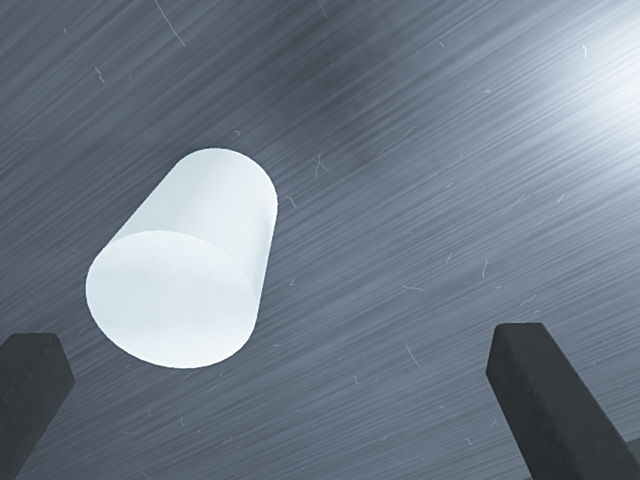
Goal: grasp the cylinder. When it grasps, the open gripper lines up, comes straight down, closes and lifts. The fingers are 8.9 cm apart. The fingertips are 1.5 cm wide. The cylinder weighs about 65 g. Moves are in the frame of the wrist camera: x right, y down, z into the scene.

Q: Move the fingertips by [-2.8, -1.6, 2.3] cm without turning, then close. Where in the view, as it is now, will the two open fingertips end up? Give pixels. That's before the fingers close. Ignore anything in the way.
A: [14, 275] and [349, 267]

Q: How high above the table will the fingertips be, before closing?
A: 4.4 cm

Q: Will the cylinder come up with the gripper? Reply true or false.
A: true

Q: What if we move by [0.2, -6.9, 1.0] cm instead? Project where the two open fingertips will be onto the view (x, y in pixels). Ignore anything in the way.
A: [100, 53] and [479, 43]

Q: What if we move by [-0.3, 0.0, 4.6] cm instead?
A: [141, 318] and [423, 312]

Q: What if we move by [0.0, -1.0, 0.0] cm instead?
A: [69, 308] and [488, 299]

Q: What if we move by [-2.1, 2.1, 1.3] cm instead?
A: [13, 428] and [379, 421]
